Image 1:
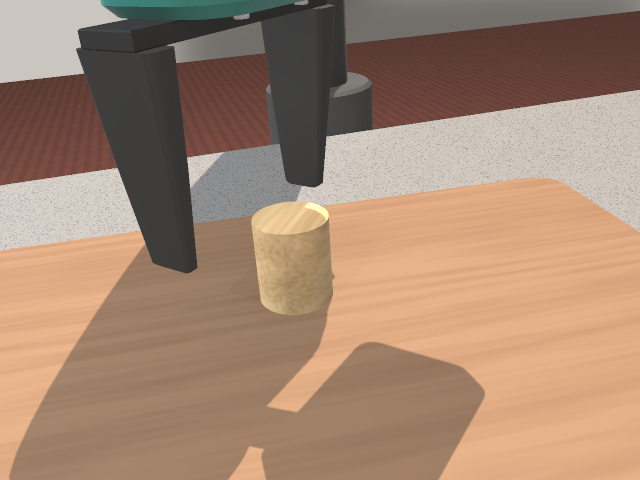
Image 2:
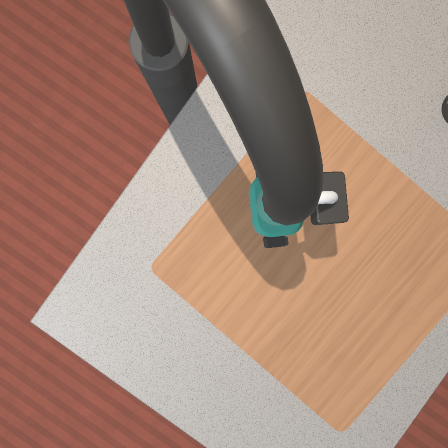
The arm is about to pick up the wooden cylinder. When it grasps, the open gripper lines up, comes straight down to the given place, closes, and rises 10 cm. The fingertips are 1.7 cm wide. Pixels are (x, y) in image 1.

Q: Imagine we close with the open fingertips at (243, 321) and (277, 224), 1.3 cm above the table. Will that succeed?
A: Yes
